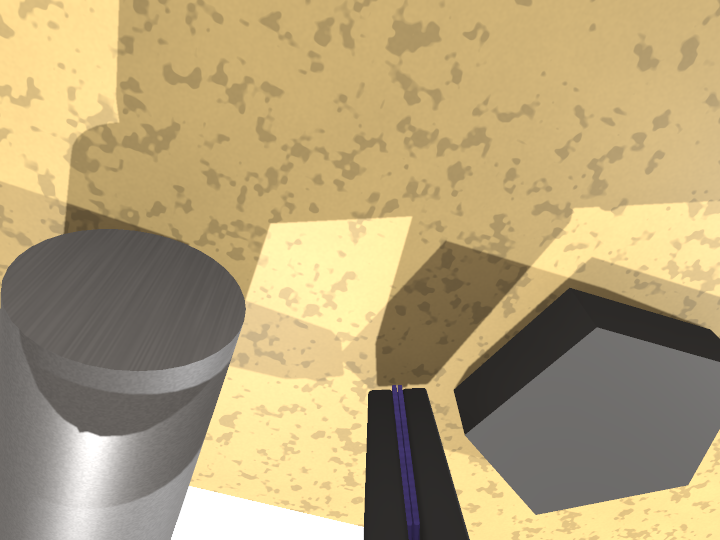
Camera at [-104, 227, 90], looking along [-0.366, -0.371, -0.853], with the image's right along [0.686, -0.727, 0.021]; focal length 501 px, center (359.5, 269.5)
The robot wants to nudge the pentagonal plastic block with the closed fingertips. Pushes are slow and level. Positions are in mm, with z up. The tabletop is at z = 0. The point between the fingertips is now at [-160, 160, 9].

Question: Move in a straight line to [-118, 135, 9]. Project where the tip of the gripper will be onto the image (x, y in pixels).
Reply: [616, 361]

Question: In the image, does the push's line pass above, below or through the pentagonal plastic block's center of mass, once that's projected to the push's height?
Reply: Above it

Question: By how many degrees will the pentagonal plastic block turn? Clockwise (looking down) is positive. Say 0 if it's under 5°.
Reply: 29
